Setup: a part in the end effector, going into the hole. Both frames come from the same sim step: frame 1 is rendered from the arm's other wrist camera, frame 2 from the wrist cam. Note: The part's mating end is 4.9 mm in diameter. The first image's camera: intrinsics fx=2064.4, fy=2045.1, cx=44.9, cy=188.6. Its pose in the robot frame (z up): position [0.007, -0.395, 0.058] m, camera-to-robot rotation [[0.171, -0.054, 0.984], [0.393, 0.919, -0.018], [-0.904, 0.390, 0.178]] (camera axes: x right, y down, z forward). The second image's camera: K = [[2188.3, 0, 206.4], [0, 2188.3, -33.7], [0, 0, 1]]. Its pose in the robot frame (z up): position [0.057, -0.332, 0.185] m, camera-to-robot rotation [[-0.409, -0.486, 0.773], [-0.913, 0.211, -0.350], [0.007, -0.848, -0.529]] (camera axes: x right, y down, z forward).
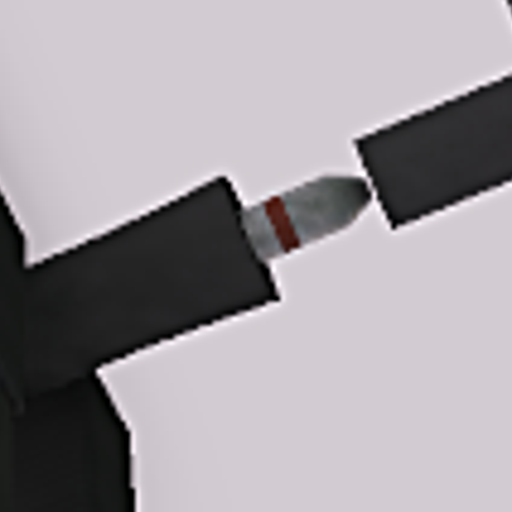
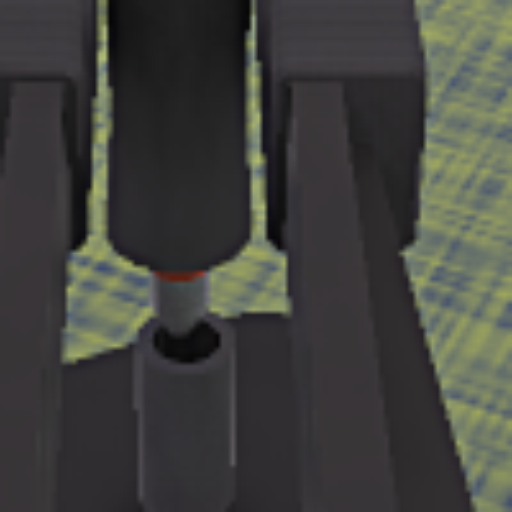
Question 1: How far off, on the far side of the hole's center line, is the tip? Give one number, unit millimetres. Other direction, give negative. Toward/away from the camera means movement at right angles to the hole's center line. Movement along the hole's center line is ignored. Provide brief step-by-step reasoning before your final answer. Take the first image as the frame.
The first image: tip at [369, 187], hole at [373, 185]
The second image: tip at [179, 327], hole at [186, 340]
Let g be the gap along the axis, d the offset away from the first image's camera, and s the offset downward in the first image
s ≈ 0.0 mm
In the first image it looks 0.4 mm out along the axis: 1.0 g - 0.03 d = 0.4
In the second image it looks 1.0 mm out along the axis: 0.75 g + 0.6 d - 0.29 s = 1.0
Solving: g = 0.4 mm, d = 1.1 mm
=> +1.1
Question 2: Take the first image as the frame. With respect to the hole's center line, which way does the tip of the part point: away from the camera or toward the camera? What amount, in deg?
away, 1°
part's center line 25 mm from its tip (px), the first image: [100, 301]
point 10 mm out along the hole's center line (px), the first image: [262, 230]
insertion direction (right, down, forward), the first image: [0.90, -0.39, -0.18]
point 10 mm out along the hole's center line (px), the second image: [186, 245]
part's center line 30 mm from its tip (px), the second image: [178, 26]
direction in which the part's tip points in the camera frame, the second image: [0.00, 0.84, 0.54]
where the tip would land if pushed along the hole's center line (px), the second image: [179, 331]
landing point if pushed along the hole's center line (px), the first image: [373, 185]
